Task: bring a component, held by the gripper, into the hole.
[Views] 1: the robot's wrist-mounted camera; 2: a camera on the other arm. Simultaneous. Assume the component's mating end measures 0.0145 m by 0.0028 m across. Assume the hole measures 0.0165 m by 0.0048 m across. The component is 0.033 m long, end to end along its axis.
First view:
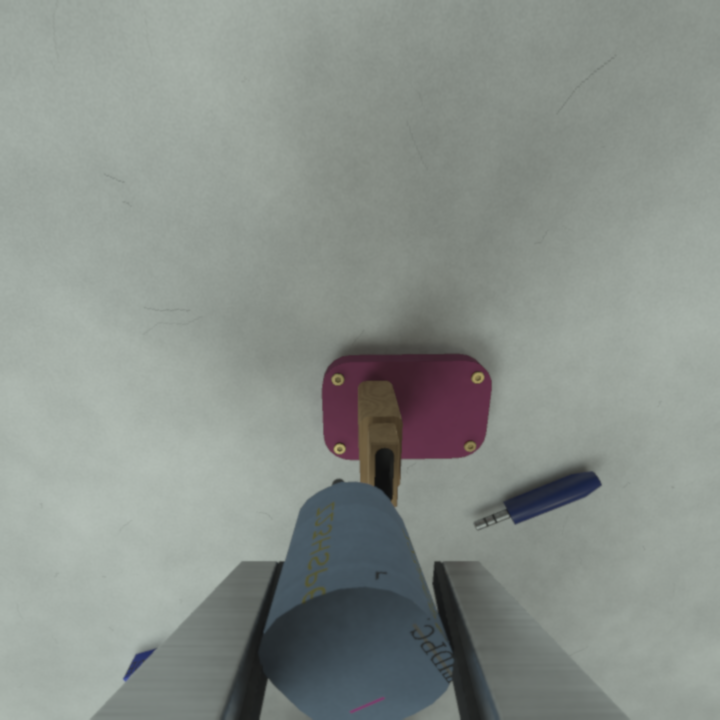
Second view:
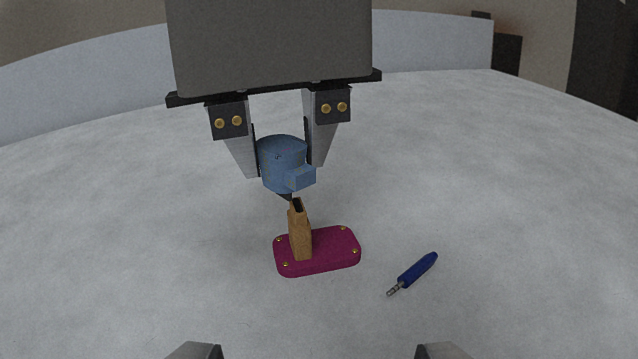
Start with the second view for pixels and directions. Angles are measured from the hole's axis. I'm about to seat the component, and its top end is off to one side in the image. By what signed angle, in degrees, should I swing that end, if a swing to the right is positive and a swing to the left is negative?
-2°
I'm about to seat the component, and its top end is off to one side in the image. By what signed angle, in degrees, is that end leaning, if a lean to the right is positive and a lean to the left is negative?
2°
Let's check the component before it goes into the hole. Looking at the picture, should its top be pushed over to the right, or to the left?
Left
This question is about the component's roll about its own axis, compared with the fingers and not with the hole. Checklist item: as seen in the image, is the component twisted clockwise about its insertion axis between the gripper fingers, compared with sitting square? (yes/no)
No
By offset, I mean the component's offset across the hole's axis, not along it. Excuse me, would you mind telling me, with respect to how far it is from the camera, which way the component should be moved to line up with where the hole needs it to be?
Farther from the camera
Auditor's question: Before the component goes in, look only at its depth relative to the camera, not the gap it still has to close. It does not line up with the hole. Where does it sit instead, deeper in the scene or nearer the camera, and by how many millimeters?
Nearer the camera, 1.5 mm
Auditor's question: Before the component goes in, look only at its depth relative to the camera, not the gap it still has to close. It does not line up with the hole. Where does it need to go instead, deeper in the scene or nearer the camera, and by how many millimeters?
Deeper in the scene, 1.5 mm
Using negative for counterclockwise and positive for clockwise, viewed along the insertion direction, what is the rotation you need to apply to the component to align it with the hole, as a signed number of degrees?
+29°
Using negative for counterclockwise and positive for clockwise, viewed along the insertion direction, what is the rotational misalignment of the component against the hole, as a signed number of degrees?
-29°
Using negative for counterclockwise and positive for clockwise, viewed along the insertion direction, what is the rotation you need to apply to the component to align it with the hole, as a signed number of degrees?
+29°
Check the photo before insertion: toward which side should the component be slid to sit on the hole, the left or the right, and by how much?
The right, 7.9 mm
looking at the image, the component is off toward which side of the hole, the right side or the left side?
the left side
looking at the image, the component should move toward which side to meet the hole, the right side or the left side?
the right side
